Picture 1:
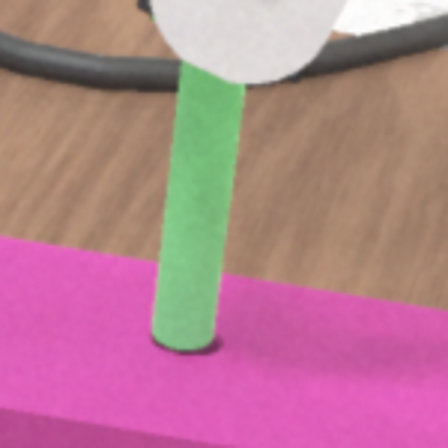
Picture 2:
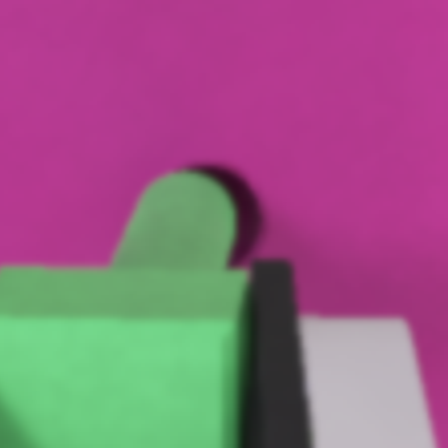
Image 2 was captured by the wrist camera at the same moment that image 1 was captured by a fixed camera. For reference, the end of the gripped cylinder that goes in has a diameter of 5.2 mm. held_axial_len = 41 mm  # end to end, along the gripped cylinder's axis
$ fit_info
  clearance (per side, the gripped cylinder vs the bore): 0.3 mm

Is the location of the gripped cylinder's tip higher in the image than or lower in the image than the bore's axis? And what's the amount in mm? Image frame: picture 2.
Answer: 0.3 mm higher
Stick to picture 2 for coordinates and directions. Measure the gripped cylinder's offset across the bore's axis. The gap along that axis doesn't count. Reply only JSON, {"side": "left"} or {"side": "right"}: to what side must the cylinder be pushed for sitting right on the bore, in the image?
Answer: {"side": "right"}
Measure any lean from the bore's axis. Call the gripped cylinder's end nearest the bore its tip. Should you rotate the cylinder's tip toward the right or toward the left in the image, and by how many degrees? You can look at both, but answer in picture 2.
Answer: Toward the left, 12°
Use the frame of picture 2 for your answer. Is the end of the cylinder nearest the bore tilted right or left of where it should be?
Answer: right
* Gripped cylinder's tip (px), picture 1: (182, 333)
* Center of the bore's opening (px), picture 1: (186, 339)
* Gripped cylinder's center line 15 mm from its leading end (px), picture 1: (200, 185)
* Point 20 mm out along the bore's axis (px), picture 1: (215, 118)
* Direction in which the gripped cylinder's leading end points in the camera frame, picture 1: [-0.12, 0.80, 0.59]
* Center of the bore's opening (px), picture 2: (208, 221)
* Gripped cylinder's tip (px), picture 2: (185, 221)
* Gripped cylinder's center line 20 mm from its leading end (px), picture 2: (151, 316)
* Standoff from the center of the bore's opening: 1.1 mm
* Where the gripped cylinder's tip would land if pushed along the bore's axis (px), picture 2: (182, 216)
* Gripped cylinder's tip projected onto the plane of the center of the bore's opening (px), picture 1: (180, 345)
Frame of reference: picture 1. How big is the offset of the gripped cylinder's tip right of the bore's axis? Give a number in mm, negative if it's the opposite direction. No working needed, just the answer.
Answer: -0.4
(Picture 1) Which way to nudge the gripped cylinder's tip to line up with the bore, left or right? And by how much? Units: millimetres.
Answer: 0.4 mm right
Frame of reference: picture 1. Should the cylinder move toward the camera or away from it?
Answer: away
